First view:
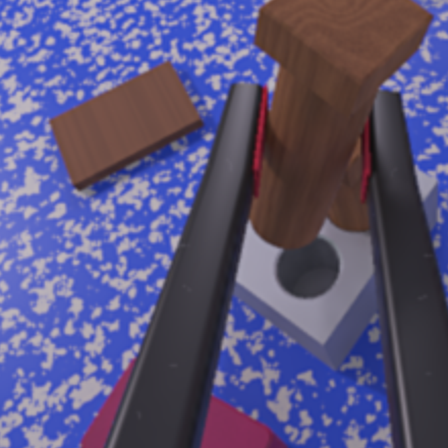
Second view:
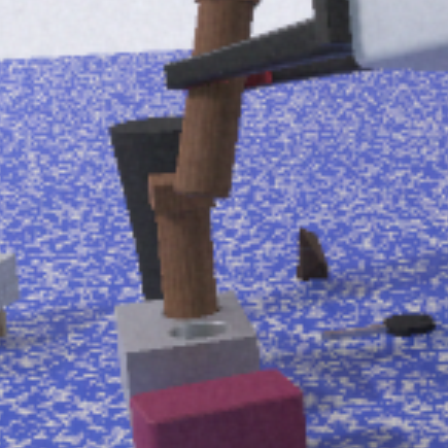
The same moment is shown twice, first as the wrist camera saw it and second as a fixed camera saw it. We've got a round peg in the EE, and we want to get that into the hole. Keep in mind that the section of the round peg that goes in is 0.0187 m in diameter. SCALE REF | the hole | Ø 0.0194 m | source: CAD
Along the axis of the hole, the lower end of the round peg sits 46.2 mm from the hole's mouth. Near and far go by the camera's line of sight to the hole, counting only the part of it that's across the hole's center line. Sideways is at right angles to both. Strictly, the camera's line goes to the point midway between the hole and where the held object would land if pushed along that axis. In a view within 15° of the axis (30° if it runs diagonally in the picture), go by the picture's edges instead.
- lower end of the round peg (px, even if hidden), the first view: (286, 214)
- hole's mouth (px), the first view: (308, 265)
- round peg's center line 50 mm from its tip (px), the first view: (322, 99)
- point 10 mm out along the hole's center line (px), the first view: (302, 252)
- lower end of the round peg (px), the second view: (201, 196)
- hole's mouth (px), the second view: (199, 329)
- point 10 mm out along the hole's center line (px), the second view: (197, 301)
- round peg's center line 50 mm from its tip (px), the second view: (220, 48)
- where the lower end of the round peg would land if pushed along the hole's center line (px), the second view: (212, 330)
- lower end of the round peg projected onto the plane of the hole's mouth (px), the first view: (313, 280)

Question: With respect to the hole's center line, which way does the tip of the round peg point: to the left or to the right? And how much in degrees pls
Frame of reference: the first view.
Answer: left, 17 degrees

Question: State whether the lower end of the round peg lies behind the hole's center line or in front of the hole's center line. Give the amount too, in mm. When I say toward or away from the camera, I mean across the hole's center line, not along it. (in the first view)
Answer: in front, 5 mm

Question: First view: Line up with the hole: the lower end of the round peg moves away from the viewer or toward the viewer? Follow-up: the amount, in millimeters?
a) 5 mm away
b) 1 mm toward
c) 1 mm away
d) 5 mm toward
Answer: a
